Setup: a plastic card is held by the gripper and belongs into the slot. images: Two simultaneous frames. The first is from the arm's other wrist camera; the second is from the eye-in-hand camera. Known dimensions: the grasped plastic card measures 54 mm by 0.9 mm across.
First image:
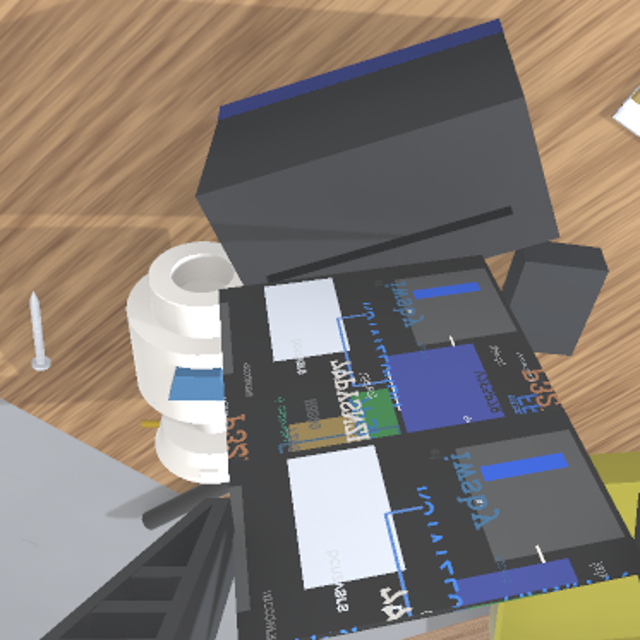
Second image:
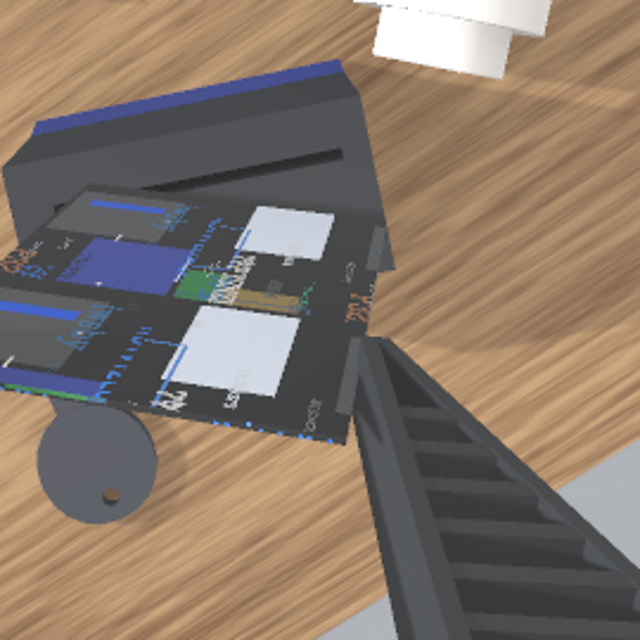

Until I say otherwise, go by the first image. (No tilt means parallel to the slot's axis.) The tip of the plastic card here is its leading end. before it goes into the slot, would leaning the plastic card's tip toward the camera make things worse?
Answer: no
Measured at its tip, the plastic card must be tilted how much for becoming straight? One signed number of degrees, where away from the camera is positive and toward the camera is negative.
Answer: -4°
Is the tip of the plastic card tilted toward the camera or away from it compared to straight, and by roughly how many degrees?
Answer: Away from the camera, 4°
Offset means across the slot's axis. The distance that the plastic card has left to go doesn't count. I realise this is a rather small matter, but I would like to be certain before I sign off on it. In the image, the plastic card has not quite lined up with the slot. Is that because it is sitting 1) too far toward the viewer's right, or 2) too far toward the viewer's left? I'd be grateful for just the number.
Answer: 2
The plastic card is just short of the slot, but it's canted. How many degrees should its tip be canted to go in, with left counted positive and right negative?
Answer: -9°
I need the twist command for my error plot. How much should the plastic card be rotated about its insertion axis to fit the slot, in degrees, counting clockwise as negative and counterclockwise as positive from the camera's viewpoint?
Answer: 16°
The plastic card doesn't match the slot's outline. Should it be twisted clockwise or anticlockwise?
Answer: anticlockwise
